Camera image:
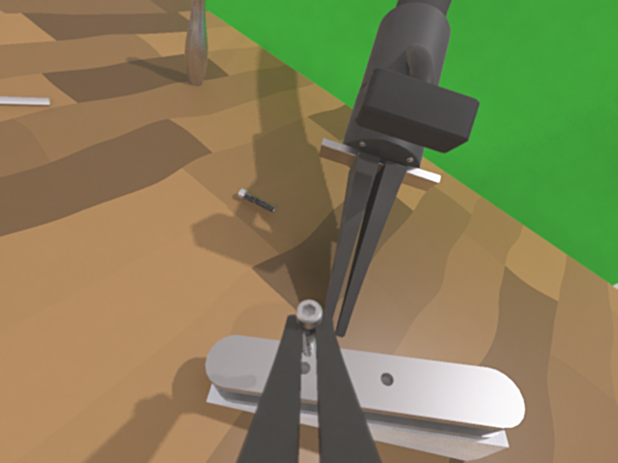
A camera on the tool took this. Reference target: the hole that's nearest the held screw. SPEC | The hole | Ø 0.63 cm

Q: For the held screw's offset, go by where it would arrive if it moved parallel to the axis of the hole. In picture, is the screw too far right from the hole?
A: Yes
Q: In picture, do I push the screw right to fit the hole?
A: No
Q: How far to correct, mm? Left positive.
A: 2.1 mm
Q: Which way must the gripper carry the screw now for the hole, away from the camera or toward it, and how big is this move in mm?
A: Away from the camera, 2.1 mm.
